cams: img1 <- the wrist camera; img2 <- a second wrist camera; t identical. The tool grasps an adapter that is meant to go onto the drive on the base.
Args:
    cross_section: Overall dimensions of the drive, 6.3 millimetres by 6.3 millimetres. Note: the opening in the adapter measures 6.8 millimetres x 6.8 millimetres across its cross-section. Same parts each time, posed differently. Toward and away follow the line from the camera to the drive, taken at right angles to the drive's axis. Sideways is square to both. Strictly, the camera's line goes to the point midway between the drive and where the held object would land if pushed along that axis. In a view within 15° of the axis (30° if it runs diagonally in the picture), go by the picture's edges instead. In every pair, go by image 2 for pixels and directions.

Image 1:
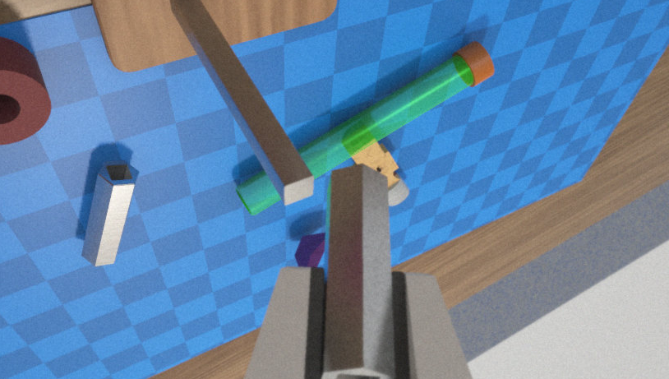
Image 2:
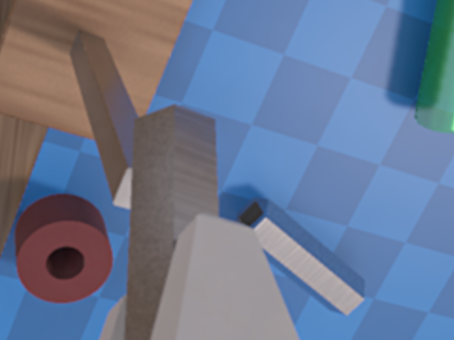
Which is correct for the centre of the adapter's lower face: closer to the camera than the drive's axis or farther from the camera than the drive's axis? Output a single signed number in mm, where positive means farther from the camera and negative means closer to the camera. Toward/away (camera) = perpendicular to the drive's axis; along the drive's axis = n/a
-8
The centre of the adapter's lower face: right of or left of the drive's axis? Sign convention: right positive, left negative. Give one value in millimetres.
+8
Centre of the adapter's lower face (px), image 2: (174, 131)
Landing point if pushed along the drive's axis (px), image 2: (170, 123)
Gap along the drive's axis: 3 mm

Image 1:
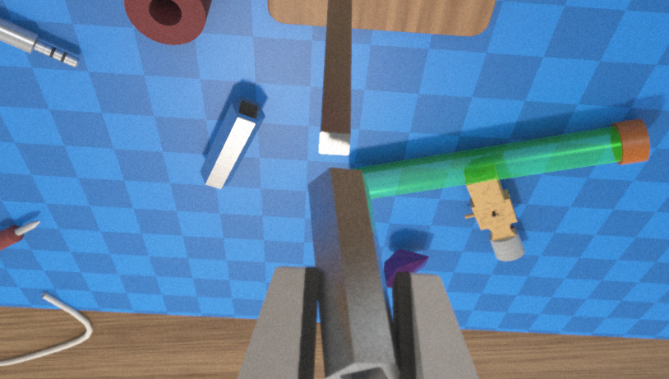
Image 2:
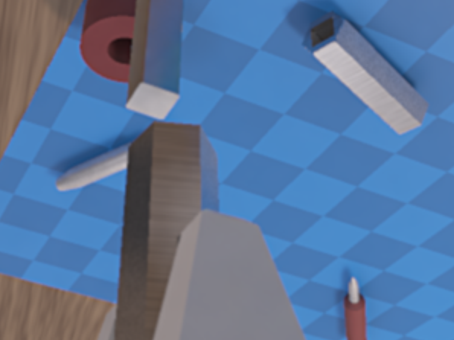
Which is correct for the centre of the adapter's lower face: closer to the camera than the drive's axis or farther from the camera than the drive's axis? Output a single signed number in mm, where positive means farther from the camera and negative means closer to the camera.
0
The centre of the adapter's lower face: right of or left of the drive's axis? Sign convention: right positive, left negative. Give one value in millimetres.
+3
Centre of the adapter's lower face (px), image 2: (172, 149)
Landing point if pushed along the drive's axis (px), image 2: (175, 103)
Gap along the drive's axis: 9 mm

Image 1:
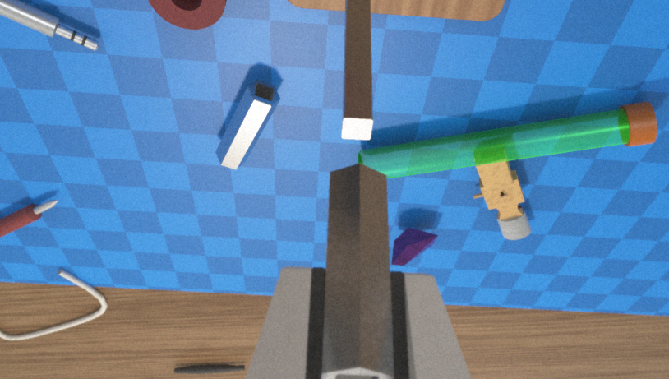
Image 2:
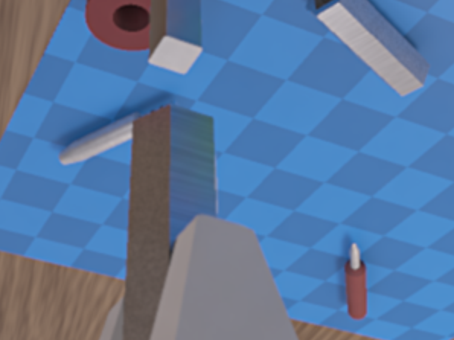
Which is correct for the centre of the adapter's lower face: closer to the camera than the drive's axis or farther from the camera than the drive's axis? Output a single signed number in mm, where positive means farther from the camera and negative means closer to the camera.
0
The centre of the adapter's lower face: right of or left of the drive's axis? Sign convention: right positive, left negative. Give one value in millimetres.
0
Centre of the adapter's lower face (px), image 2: (174, 131)
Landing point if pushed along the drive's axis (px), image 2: (175, 55)
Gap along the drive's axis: 15 mm

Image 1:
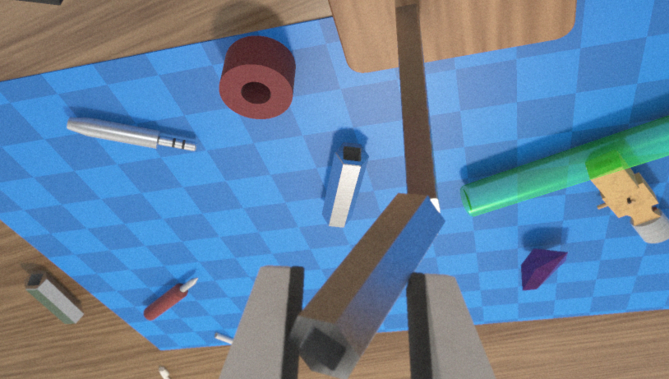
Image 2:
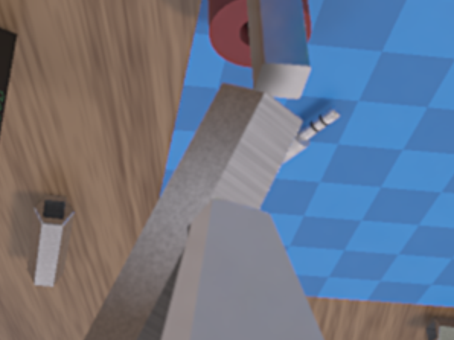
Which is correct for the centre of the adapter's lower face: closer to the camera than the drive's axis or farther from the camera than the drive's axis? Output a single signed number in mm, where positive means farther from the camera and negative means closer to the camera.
+1
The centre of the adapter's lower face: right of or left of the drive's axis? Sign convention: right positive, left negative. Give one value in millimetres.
-3
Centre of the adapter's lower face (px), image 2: (260, 108)
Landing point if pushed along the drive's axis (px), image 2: (258, 87)
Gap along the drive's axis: 4 mm
